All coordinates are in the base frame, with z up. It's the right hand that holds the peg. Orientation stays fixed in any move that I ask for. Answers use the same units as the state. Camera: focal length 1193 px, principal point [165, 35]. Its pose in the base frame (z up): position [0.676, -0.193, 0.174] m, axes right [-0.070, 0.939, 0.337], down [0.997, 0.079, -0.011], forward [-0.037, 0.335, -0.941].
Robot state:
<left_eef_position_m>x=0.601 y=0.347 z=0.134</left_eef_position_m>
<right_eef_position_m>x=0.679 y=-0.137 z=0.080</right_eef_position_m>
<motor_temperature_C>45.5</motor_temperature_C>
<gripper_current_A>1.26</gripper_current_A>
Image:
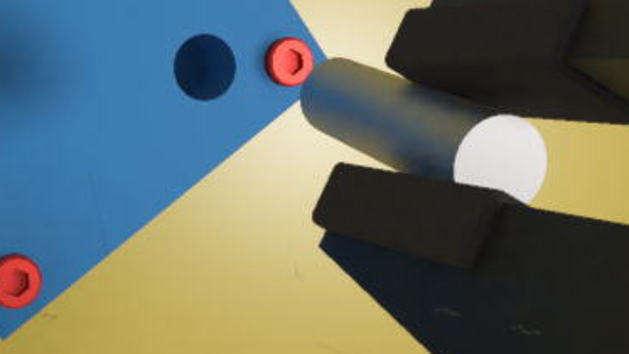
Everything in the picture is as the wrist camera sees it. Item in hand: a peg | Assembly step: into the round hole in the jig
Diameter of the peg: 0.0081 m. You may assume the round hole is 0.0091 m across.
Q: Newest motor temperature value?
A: 45.5 C
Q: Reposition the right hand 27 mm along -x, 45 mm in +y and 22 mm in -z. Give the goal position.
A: x=0.652 y=-0.092 z=0.058
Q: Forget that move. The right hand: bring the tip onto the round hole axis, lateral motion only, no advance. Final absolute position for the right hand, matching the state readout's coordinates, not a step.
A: x=0.677 y=-0.136 z=0.080
